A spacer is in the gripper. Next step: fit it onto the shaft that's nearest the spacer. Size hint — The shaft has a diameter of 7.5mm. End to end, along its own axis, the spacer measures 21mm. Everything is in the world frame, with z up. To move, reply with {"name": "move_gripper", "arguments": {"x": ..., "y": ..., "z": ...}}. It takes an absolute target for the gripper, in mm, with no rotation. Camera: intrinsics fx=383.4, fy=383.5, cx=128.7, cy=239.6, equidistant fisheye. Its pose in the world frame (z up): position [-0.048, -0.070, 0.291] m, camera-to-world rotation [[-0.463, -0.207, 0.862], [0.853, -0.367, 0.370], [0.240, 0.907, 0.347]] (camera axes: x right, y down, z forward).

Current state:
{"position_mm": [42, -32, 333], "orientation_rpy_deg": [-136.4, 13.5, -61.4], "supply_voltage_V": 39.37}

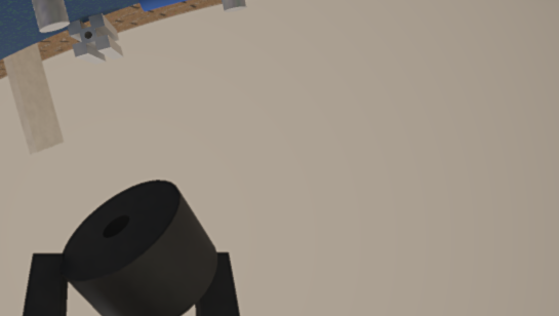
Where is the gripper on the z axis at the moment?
333 mm
